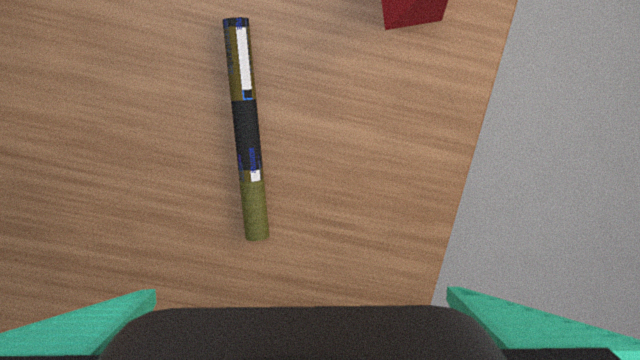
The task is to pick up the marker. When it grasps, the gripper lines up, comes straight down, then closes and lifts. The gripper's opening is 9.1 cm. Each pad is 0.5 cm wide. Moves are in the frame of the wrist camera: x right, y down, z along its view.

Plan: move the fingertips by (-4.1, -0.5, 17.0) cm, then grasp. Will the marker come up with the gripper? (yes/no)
yes

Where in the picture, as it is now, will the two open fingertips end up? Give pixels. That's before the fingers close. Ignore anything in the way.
(182, 226) and (318, 225)

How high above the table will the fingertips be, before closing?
0.6 cm
